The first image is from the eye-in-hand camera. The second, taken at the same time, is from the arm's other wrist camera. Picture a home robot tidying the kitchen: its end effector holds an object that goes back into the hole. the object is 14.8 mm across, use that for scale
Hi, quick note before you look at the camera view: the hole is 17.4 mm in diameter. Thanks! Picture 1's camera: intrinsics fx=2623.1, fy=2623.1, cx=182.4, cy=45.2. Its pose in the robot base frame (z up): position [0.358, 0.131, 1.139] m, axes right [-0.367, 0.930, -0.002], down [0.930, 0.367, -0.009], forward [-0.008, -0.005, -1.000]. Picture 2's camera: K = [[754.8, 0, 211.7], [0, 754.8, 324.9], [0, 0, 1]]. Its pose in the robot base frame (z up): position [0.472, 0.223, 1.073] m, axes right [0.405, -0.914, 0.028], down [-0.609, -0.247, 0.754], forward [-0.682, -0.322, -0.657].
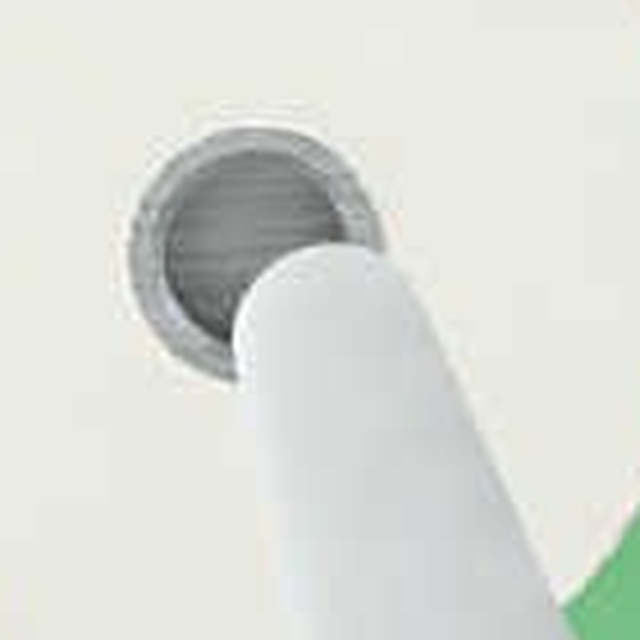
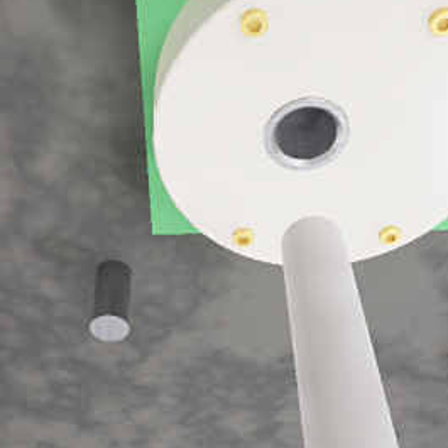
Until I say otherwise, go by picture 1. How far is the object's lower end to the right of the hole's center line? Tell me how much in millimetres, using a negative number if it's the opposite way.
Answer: +4.3
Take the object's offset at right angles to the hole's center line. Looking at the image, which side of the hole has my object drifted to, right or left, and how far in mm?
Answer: Right, 4.3 mm
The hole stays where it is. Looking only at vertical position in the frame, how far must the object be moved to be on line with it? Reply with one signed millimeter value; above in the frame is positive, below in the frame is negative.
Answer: +2.8 mm
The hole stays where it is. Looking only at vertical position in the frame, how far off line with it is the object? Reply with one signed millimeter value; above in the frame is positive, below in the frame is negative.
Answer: -2.8 mm
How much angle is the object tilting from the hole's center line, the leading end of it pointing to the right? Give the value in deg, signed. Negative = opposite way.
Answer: -3
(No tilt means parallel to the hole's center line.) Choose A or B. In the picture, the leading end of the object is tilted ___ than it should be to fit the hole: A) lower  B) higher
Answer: B
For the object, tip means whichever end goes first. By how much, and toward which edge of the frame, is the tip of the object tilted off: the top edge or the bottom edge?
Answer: 13° toward the top edge
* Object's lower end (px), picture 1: (332, 338)
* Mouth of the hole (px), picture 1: (257, 256)
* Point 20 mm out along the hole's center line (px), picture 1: (264, 273)
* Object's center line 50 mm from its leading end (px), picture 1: (424, 625)
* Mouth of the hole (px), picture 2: (306, 137)
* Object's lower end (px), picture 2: (312, 243)
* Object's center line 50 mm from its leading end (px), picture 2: (338, 381)
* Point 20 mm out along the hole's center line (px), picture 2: (315, 182)
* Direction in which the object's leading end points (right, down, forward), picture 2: [0.01, -0.59, 0.81]
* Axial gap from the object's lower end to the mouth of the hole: 46.7 mm
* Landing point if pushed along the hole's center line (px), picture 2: (292, 128)
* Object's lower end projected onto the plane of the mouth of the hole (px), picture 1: (304, 287)
